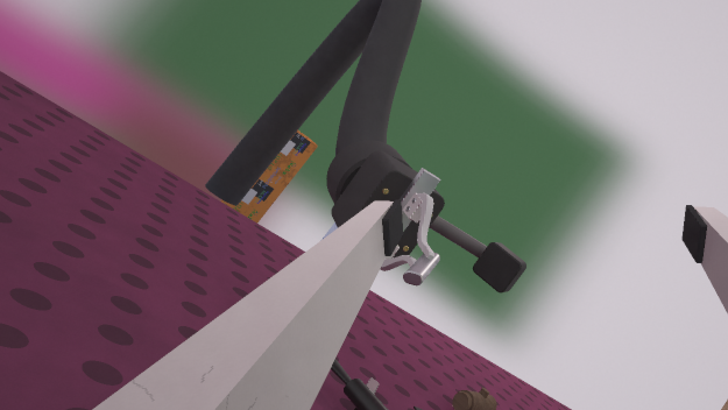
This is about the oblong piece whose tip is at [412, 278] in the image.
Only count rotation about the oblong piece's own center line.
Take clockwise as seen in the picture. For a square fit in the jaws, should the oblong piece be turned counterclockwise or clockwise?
Clockwise
